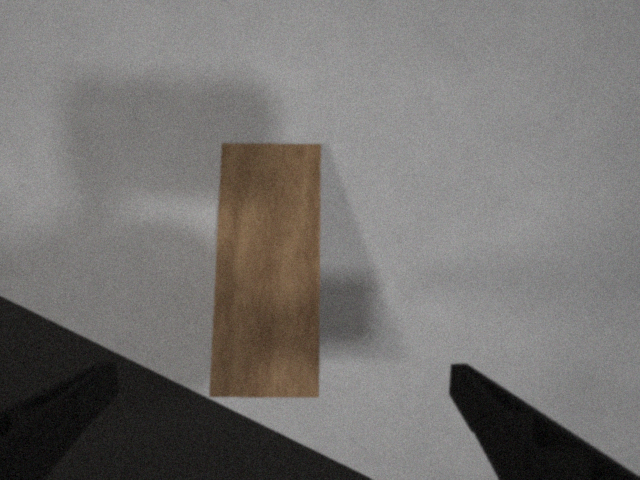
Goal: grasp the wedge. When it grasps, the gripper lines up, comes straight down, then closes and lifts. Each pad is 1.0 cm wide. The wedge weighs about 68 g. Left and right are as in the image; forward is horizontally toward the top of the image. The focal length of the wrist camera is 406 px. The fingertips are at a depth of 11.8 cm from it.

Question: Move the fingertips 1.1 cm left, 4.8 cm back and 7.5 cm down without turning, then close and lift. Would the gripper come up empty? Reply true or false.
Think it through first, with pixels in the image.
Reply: Open fingertips: (177, 392) and (372, 393)
Their height above the table: 1.8 cm
Way in: clear.
Between the pads: nothing. They close 0.6 cm to the side of it.
Answer: true

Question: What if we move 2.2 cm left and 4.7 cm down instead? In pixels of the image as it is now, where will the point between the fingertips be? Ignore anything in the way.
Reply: (239, 320)

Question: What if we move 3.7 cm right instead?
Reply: (410, 377)

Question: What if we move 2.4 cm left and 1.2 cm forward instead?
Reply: (200, 338)

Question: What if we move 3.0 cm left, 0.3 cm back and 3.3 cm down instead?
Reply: (212, 342)
